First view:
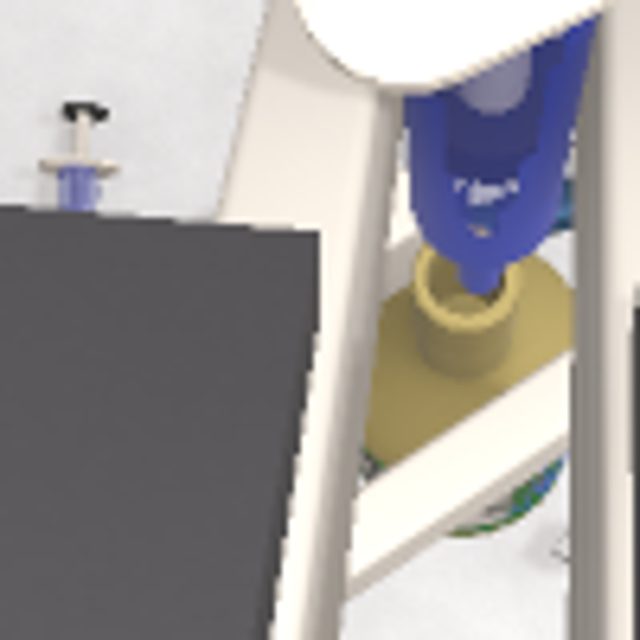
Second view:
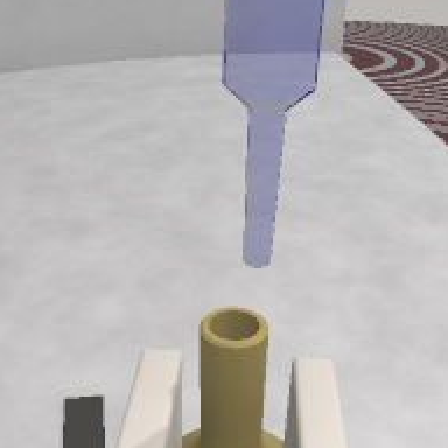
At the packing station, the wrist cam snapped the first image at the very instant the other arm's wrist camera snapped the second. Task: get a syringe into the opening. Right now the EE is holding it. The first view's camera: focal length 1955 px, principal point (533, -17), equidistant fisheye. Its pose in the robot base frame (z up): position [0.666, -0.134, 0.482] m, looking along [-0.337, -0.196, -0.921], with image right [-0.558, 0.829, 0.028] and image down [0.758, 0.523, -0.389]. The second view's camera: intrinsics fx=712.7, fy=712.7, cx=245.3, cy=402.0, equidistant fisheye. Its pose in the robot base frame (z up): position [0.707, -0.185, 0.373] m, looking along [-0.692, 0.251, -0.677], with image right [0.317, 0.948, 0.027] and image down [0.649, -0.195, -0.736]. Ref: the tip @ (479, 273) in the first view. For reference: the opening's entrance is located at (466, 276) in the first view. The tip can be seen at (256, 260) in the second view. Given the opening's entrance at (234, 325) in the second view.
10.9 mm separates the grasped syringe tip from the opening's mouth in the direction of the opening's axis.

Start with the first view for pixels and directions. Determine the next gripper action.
Move the syringe 1.0 mm left and 2.6 mm up in the image. Then guide it straight in.
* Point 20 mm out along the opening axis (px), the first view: (469, 211)
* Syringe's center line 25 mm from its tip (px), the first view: (484, 191)
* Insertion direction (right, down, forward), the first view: [-0.04, 0.39, 0.92]
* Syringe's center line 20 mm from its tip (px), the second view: (267, 115)
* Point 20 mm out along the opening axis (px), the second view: (238, 193)
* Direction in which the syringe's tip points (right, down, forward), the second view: [-0.05, 0.73, 0.68]
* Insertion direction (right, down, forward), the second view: [-0.03, 0.75, 0.66]
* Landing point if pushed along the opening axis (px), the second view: (253, 328)
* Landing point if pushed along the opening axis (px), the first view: (477, 305)
